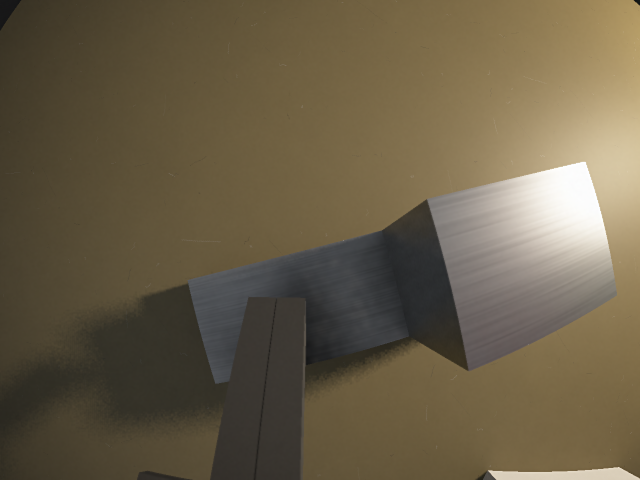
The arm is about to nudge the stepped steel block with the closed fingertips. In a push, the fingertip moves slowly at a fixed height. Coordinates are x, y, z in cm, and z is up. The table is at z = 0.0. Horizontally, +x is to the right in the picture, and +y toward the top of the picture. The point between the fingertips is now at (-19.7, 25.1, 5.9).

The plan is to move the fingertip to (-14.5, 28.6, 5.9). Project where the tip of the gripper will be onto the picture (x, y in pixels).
(448, 197)

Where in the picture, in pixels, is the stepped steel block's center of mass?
(440, 273)

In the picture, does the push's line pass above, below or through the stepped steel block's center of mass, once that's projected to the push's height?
Above it

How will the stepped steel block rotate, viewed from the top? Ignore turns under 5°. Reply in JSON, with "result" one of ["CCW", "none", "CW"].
{"result": "CW"}
